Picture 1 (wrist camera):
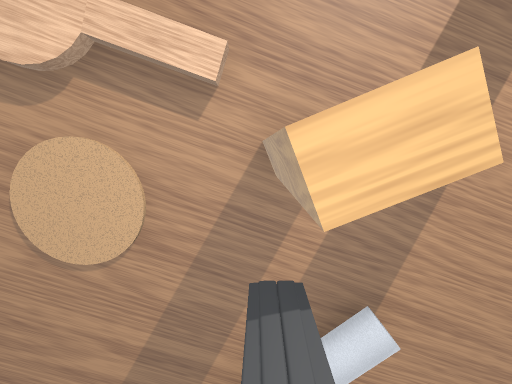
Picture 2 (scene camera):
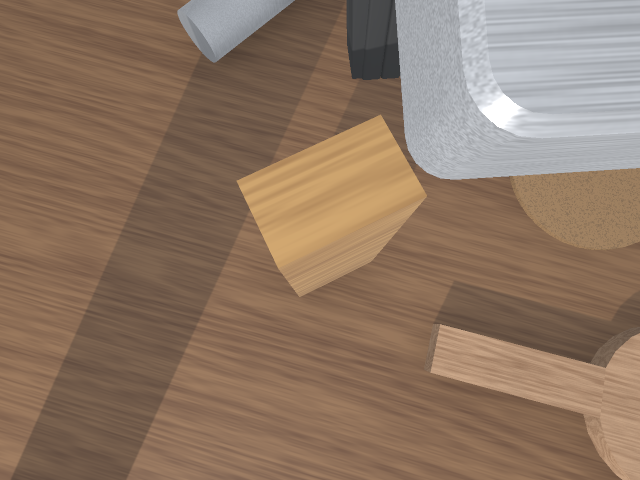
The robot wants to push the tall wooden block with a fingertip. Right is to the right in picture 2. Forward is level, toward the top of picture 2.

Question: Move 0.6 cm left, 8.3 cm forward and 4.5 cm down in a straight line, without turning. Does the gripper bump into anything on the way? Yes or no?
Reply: No
